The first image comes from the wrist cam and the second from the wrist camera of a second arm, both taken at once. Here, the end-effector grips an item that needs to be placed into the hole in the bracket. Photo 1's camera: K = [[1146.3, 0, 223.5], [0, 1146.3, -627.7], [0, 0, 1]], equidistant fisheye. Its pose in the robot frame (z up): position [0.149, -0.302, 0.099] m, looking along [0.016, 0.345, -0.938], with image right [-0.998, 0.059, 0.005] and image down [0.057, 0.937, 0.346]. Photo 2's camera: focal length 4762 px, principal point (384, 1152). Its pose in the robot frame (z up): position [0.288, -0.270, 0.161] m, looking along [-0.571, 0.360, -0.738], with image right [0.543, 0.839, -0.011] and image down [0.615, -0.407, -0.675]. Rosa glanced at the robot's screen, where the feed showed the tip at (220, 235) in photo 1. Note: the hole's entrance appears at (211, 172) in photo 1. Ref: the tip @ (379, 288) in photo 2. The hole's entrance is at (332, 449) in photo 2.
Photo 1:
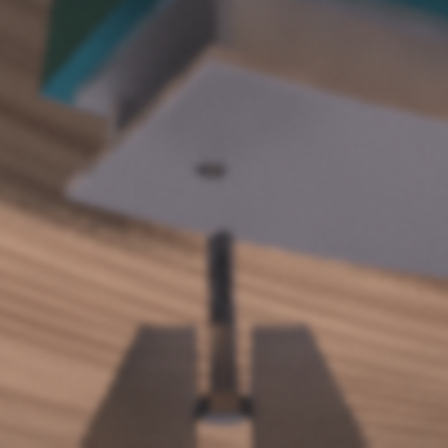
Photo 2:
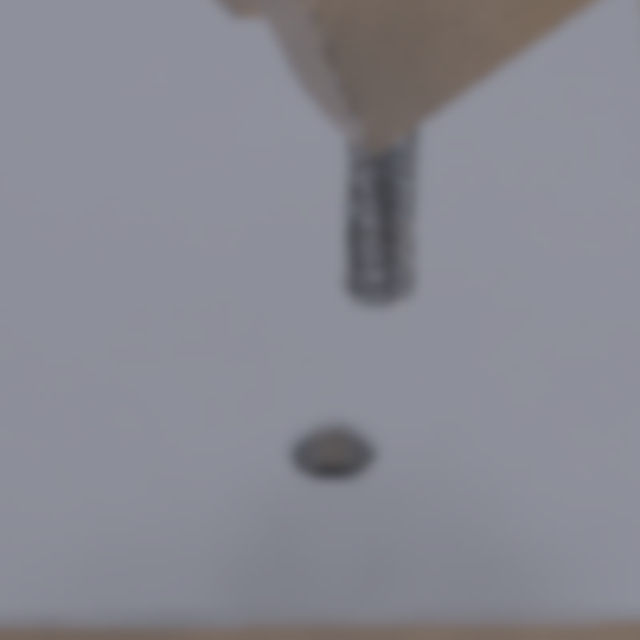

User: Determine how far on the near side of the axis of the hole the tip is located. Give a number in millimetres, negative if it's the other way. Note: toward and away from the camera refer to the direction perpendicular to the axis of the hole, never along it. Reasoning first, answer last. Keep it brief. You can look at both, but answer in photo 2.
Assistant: Photo 2: tip at (379, 288), hole at (332, 449)
Photo 1: tip at (220, 235), hole at (211, 172)
Let g be the gap along the axis, d the offset away from photo 2's camera, and s the offset to the right in photo 2
s ≈ 2.0 mm
In photo 2 it looks 6.4 mm out along the axis: 0.78 g + 0.63 d = 6.4
In photo 1 it looks 0.9 mm across the axis (right is positive): 0.88 d - 0.47 s = 0.9
Solving: g = 6.5 mm, d = 2.1 mm
So: -2.1

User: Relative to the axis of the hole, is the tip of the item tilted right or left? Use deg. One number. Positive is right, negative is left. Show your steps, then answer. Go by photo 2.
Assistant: Tip at (379, 288)
10 mm back along its center line: (383, 77)
If it were straight, that would be at (375, 82)
The difference has a component of 8.1 px right
At about 25.49 px/mm, that's 8.1 / 25.49 = 0.3 mm
Its rear end leans asin(0.3 / 10) = 2° that way, so its tip points left
So: -2
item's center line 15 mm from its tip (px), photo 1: (223, 362)
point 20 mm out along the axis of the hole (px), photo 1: (210, 337)
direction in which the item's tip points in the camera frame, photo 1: [-0.02, -0.39, 0.92]
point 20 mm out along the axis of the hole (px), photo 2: (322, 41)
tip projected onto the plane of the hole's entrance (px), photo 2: (380, 416)
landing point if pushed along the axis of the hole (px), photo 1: (220, 184)

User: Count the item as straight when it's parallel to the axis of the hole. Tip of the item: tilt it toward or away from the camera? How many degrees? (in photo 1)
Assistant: Away, 3°
